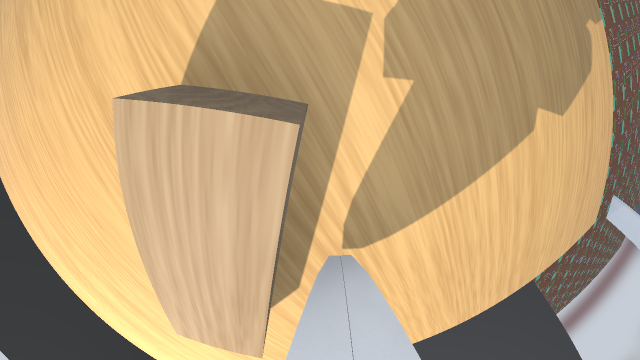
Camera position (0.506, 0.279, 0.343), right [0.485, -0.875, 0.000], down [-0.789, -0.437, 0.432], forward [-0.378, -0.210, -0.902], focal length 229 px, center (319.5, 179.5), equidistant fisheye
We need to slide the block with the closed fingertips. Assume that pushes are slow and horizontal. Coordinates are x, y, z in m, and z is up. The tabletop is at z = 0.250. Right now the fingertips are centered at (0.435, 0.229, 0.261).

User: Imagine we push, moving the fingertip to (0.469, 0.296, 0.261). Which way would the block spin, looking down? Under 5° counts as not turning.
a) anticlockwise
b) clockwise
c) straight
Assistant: a
